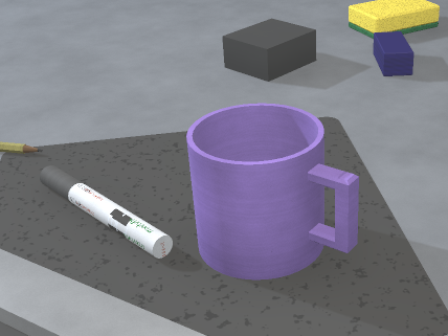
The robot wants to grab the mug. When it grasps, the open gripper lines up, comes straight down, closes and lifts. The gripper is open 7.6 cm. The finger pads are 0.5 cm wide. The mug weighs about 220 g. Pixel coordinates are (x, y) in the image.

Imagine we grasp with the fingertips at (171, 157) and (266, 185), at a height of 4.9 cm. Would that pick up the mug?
Yes
